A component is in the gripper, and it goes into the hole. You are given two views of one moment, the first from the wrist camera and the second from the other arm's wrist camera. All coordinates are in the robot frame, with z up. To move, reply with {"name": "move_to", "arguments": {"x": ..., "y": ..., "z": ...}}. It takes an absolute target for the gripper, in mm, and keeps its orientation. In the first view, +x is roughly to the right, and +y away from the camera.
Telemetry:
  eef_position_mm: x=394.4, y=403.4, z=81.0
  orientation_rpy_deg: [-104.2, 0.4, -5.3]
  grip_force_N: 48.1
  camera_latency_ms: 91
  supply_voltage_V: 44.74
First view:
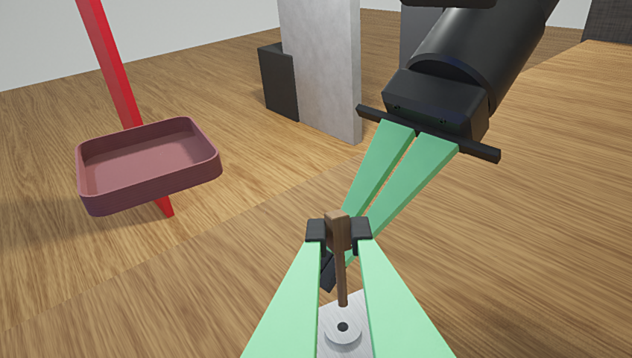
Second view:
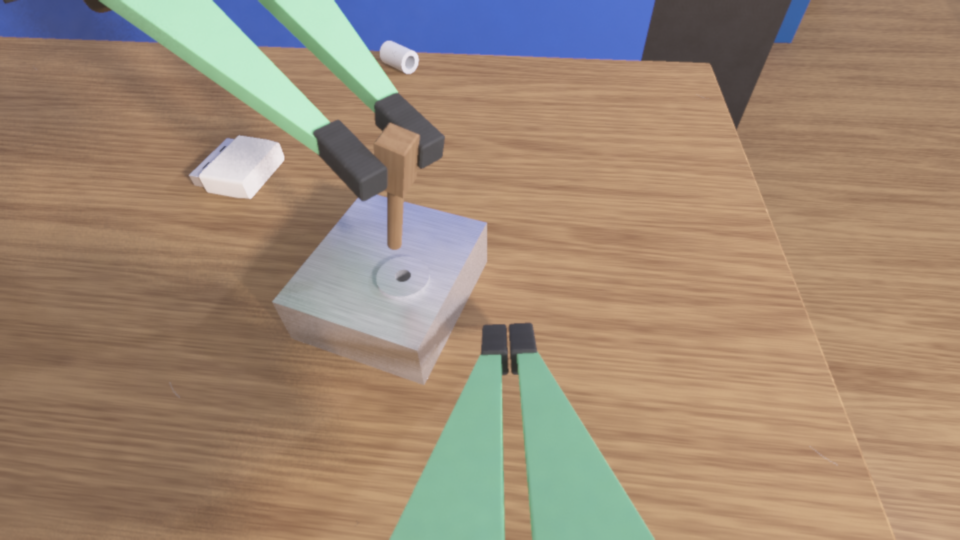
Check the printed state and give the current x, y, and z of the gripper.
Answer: x=394.4, y=403.4, z=81.0
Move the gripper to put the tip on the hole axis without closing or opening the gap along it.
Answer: {"name": "move_to", "arguments": {"x": 393.6, "y": 403.6, "z": 81.0}}
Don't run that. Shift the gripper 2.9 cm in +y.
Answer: {"name": "move_to", "arguments": {"x": 394.4, "y": 432.4, "z": 81.0}}
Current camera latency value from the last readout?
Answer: 91 ms
